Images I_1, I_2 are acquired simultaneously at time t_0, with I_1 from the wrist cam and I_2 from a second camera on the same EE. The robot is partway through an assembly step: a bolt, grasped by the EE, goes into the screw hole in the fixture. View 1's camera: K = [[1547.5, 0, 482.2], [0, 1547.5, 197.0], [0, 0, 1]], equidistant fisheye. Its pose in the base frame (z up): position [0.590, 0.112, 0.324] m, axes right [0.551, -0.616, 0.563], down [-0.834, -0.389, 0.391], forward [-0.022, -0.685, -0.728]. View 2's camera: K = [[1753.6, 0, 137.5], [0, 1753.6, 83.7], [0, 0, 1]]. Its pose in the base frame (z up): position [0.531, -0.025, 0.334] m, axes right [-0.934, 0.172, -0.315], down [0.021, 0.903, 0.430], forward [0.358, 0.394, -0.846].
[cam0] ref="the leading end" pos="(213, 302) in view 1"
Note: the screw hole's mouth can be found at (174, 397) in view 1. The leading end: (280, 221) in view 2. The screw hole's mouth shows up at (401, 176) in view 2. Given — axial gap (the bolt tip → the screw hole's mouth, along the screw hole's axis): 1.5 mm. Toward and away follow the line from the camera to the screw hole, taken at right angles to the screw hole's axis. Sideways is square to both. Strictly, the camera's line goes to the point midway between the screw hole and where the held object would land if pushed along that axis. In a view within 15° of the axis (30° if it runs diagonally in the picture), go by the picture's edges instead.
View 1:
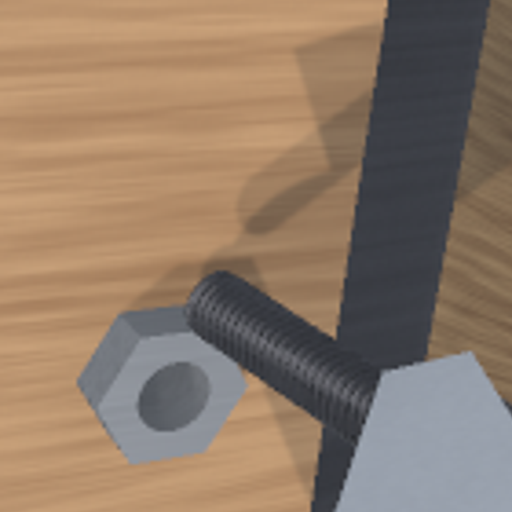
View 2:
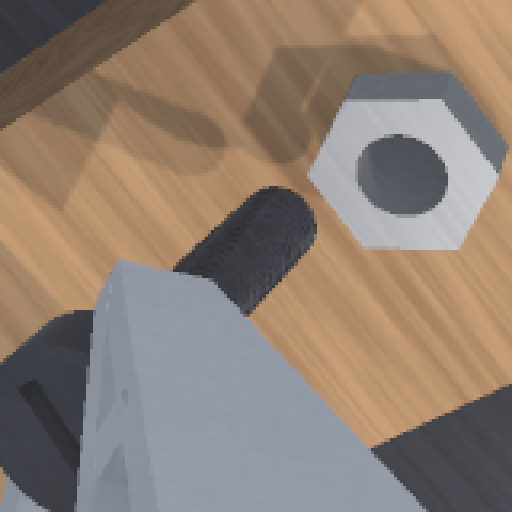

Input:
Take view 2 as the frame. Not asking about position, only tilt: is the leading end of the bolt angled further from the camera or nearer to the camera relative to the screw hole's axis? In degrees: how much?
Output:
further, 4 degrees
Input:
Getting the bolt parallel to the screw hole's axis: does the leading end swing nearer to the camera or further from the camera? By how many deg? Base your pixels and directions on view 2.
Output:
nearer, 4 degrees
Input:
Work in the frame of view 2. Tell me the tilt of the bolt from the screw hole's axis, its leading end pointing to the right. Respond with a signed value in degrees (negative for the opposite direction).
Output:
9
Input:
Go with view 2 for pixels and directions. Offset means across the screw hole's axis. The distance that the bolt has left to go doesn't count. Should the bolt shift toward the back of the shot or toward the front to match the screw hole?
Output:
Toward the front
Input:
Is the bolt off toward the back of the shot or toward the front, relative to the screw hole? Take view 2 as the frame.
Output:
Toward the back
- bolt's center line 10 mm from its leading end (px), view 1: (289, 354)
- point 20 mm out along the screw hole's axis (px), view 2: (342, 326)
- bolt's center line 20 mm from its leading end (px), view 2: (168, 334)
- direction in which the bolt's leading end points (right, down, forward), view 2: [0.43, -0.30, 0.85]
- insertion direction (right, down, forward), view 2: [0.31, -0.43, 0.85]
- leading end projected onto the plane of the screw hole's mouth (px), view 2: (285, 211)
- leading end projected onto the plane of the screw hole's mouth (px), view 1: (205, 294)
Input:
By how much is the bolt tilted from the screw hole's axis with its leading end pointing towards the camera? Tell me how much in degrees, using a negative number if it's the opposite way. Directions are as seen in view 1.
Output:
6
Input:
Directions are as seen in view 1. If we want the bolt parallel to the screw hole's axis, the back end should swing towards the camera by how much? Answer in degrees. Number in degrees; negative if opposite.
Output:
6
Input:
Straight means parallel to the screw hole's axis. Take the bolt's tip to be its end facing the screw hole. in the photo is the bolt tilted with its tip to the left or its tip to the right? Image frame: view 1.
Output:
left
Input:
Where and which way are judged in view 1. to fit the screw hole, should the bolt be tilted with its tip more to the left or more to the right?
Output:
right
